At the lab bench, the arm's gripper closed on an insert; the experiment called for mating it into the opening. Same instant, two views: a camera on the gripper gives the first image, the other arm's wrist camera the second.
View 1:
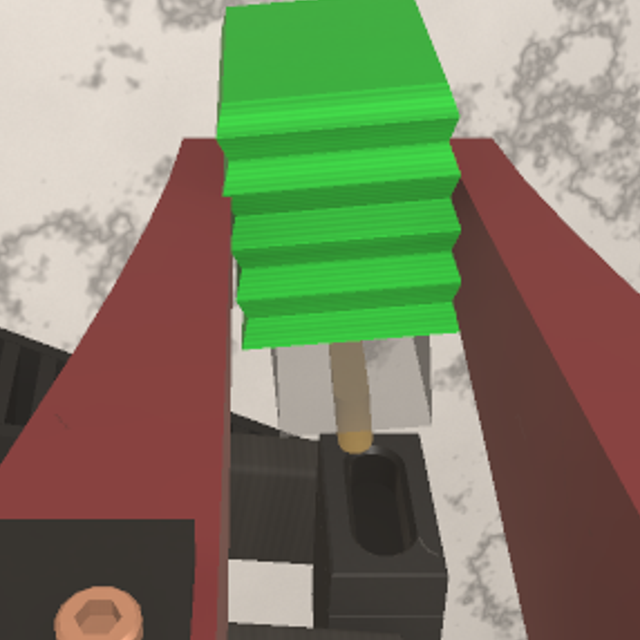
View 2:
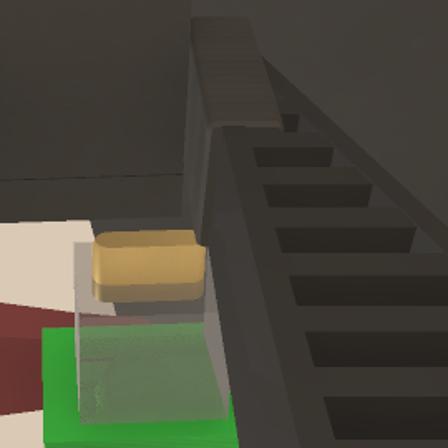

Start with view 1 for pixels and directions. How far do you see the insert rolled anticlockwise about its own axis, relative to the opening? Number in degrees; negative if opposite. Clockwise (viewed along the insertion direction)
0

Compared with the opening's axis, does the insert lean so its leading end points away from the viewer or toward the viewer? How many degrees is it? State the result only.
away, 1 degree

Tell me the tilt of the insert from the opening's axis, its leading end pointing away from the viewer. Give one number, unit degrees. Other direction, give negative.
1

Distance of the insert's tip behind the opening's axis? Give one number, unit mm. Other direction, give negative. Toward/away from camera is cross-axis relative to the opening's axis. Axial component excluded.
9.0

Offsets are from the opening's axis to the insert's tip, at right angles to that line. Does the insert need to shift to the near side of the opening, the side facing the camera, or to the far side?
near

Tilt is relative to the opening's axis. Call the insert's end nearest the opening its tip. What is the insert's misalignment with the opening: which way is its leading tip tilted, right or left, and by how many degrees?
Right, 6 degrees
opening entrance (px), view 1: (378, 497)
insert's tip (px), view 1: (351, 414)
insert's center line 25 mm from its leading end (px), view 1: (341, 263)
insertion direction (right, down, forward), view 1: [0.00, 0.88, 0.47]
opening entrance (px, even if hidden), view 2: (82, 192)
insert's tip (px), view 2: (149, 238)
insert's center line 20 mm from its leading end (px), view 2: (146, 351)
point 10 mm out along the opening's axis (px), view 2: (83, 247)
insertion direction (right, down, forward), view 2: [-0.01, -0.91, -0.42]
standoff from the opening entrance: 6.4 mm
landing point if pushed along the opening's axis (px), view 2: (150, 202)
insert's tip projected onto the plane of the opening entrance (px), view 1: (349, 449)
